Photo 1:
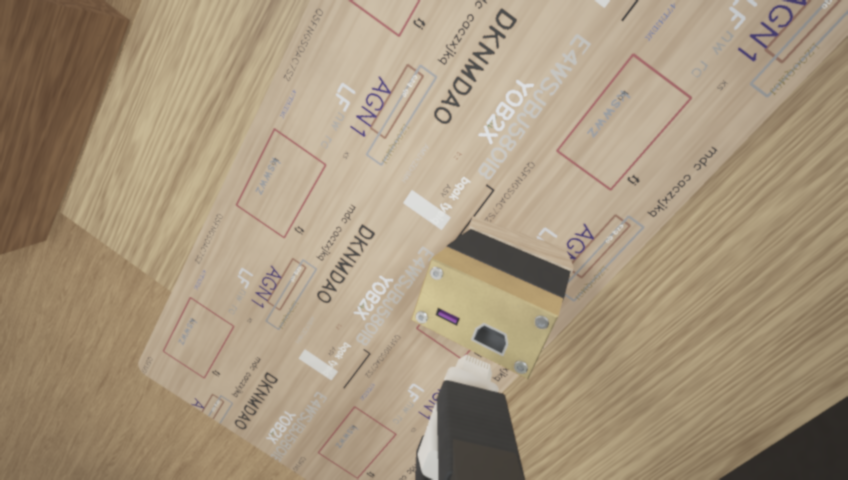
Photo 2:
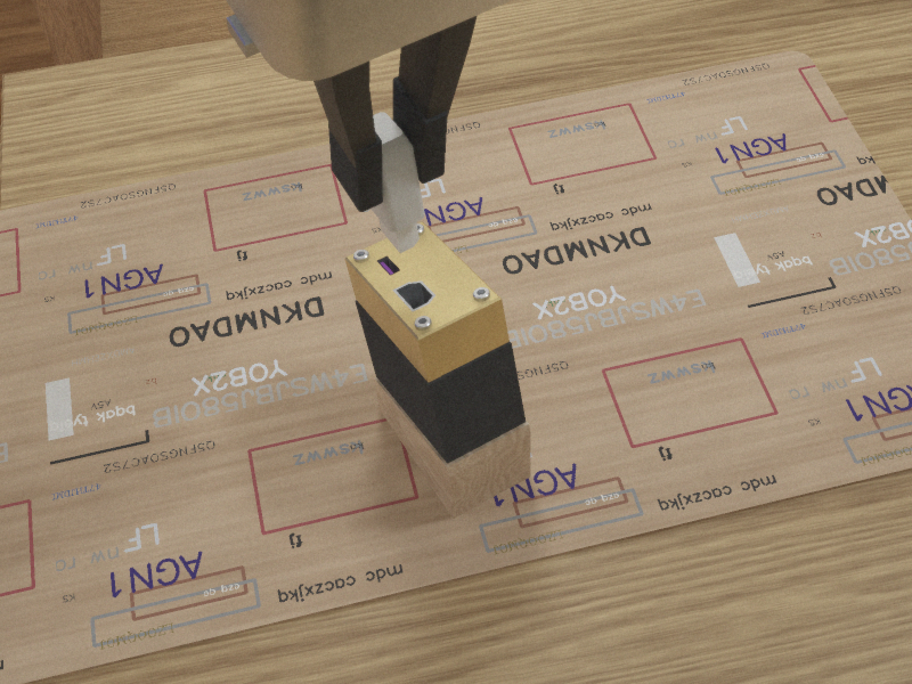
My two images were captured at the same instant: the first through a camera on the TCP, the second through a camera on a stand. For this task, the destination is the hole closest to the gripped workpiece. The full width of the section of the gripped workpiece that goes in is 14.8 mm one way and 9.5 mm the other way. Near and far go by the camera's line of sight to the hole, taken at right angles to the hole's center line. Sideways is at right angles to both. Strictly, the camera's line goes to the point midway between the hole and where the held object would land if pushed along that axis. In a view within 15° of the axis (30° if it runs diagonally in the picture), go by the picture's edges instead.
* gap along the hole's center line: 28.1 mm
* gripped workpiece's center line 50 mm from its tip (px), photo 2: x=381, y=134
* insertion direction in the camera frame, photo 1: [0.37, -0.22, 0.90]
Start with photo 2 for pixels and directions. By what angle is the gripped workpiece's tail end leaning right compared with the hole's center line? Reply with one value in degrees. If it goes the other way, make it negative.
1.6
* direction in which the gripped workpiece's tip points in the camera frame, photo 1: [0.24, -0.30, 0.92]
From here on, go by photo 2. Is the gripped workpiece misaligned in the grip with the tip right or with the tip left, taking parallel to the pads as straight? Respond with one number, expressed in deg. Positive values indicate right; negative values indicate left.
1.4
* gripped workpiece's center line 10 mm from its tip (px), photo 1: x=470, y=382
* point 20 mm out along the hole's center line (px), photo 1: x=479, y=358
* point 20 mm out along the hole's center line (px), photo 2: x=405, y=254
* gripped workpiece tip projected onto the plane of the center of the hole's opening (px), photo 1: x=490, y=338
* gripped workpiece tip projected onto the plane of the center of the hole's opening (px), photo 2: x=415, y=294
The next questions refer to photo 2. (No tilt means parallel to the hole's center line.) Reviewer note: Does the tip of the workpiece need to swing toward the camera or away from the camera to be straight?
The tip needs to swing 8.7° toward the camera.
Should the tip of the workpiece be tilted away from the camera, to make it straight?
No
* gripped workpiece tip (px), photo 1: x=474, y=368
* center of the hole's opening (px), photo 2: x=415, y=294
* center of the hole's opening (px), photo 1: x=490, y=338
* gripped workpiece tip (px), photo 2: x=401, y=237
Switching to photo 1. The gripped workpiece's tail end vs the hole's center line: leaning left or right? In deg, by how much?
right, 8.8°
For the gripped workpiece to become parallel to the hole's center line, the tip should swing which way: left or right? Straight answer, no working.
right
